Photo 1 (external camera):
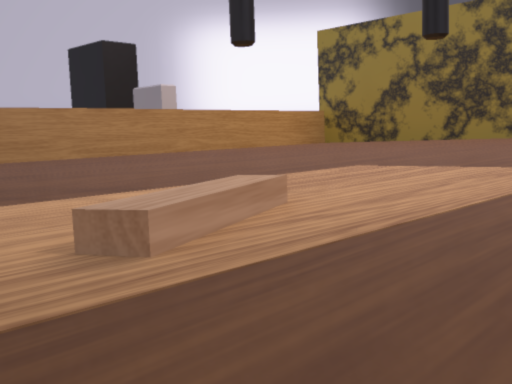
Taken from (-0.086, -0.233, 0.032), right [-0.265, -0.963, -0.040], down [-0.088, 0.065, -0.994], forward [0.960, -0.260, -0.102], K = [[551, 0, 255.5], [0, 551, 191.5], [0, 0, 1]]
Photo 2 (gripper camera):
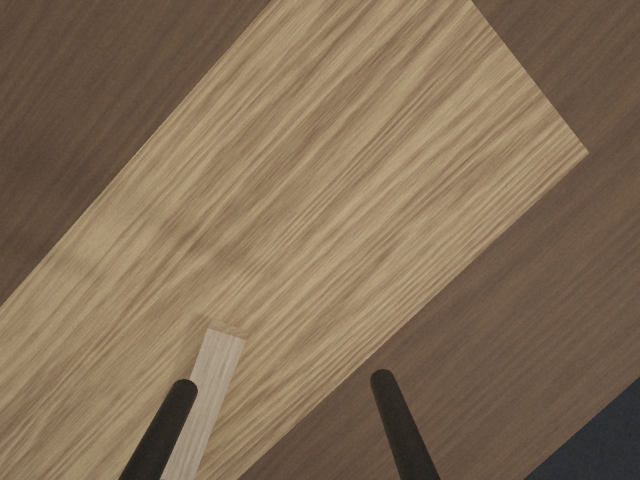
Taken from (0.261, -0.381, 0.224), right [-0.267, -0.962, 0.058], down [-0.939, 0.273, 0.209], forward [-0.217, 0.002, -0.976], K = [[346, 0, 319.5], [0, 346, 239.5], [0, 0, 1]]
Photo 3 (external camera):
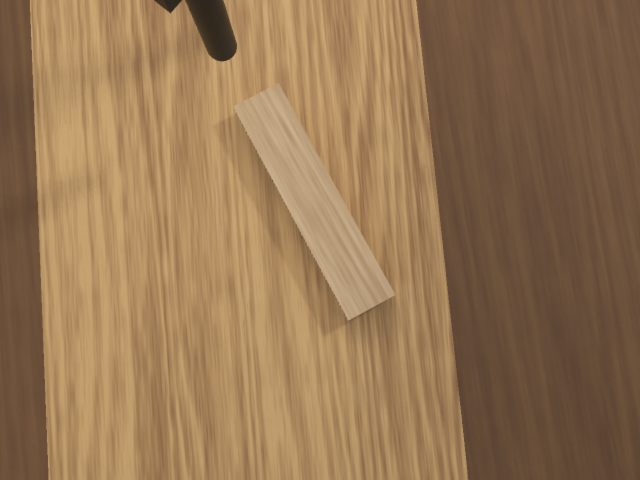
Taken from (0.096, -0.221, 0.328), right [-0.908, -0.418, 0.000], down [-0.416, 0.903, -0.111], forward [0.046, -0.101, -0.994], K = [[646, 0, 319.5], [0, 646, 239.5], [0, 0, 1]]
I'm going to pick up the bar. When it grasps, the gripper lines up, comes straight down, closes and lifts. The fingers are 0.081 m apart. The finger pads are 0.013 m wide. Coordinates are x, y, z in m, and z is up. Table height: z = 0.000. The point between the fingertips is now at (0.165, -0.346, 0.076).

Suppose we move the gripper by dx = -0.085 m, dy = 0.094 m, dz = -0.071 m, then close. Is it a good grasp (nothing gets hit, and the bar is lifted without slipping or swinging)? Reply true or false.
true

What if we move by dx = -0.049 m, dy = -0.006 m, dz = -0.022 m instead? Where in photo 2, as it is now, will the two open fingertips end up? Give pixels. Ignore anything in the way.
(250, 433) and (392, 425)

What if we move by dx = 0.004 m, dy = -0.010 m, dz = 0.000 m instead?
(215, 375) and (386, 366)

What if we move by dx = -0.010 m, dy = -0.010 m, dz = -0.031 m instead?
(237, 364) and (379, 357)
